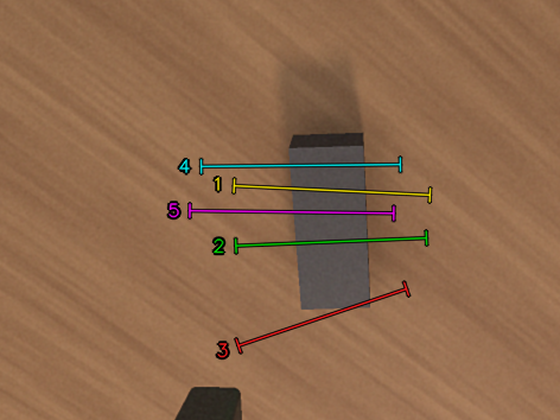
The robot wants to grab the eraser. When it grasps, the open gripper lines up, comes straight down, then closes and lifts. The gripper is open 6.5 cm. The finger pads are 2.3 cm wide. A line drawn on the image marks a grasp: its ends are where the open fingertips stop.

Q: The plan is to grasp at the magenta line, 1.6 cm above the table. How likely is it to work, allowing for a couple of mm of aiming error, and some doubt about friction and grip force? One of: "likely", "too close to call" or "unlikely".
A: unlikely
